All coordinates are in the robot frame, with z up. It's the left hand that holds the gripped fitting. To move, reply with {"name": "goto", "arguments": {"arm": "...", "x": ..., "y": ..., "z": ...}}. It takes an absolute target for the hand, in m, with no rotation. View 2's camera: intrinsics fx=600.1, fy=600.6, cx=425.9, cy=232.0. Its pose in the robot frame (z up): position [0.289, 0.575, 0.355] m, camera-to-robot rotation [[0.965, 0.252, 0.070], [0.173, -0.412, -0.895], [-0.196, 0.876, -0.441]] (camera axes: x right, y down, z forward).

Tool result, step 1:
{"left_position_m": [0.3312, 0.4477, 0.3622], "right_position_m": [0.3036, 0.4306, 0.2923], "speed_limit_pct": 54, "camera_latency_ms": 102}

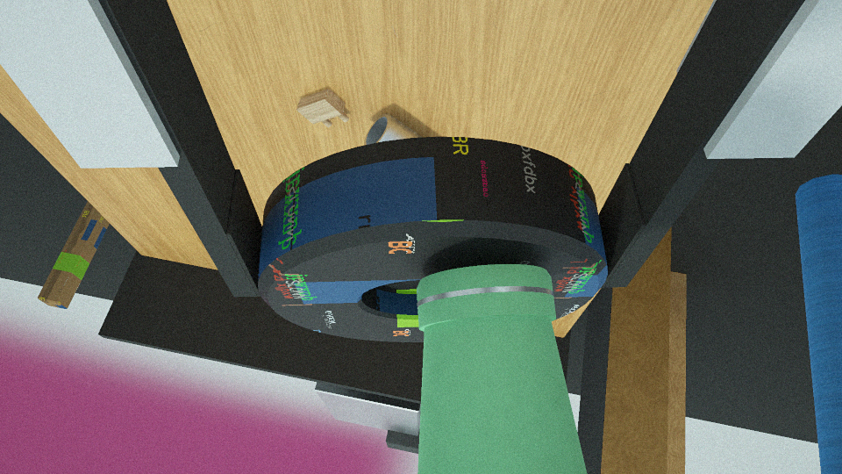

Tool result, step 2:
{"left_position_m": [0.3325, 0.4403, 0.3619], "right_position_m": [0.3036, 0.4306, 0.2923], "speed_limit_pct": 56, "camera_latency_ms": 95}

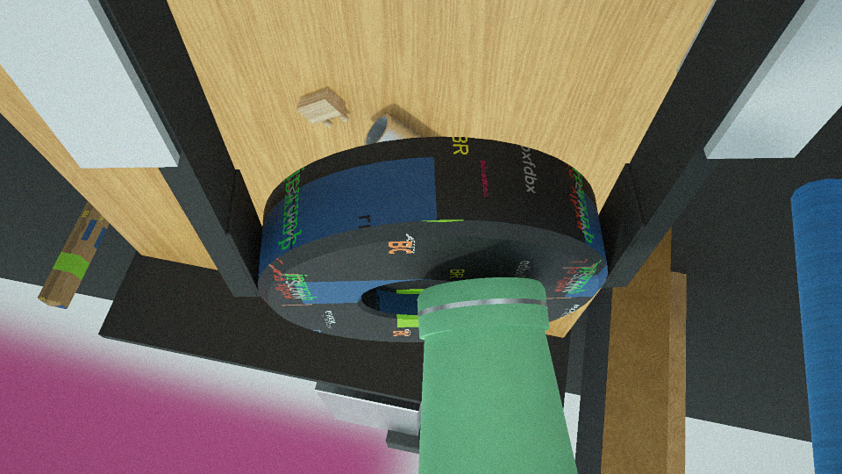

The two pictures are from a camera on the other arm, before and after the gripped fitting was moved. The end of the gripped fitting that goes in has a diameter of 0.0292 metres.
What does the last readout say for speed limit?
56%
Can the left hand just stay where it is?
{"name": "goto", "arguments": {"arm": "left", "x": 0.3325, "y": 0.4403, "z": 0.3619}}
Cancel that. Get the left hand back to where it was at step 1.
{"name": "goto", "arguments": {"arm": "left", "x": 0.3312, "y": 0.4477, "z": 0.3622}}
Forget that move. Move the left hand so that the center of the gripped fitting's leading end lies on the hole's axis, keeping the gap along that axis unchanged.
{"name": "goto", "arguments": {"arm": "left", "x": 0.3219, "y": 0.4237, "z": 0.3645}}
